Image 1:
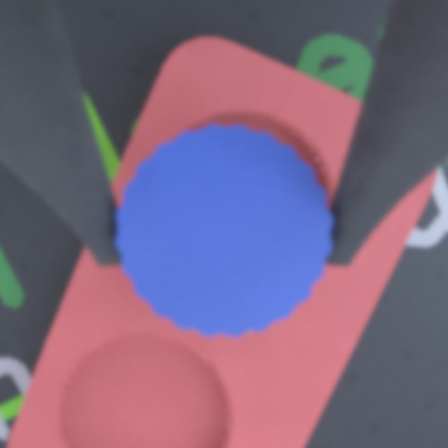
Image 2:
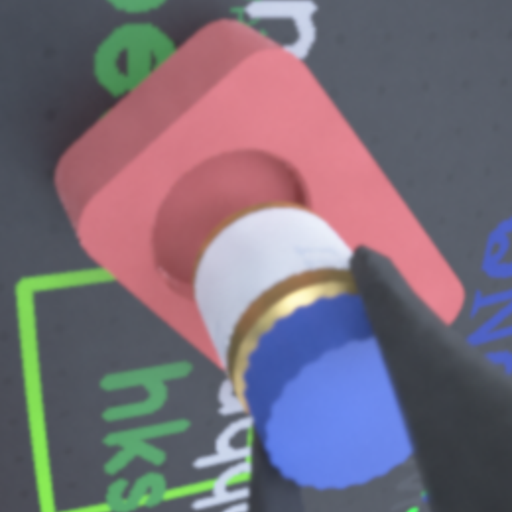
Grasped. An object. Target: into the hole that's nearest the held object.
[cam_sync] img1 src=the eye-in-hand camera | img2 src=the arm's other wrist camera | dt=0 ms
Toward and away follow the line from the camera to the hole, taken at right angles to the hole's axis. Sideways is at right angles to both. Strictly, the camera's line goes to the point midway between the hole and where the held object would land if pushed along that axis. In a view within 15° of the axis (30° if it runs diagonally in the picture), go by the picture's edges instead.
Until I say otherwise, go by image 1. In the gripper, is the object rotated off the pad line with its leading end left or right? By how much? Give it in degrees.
0°

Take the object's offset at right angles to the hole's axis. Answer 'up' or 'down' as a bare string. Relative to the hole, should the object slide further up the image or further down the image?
up

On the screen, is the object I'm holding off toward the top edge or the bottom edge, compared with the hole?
bottom

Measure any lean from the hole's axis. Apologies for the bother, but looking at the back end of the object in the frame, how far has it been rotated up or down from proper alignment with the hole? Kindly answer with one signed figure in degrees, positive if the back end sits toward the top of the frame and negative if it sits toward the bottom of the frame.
+9°

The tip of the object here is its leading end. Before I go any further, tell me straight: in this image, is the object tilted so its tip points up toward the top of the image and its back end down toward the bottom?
No
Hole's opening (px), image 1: (240, 203)
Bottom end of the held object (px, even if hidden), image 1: (223, 239)
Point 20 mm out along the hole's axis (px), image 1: (244, 216)
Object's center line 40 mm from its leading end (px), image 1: (224, 232)
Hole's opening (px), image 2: (234, 230)
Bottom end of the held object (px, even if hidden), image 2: (264, 267)
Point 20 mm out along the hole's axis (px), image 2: (280, 283)
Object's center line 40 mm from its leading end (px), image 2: (342, 392)
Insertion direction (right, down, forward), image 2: [-0.40, -0.36, 0.84]
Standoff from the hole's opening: 6.6 mm
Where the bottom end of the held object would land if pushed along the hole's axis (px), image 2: (249, 250)
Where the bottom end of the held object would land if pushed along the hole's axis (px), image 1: (223, 234)
